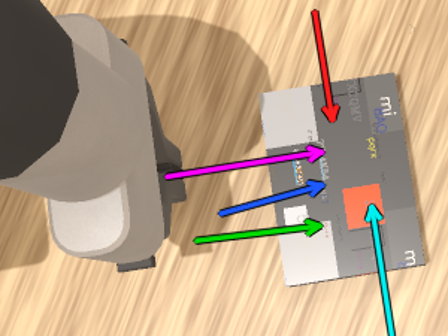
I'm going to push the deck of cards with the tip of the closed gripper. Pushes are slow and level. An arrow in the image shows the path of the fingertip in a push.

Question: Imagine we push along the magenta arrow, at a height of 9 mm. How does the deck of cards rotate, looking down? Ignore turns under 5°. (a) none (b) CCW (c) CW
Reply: c

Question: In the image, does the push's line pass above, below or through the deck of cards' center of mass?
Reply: Above it

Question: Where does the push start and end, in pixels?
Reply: From (167, 176) to (321, 152)
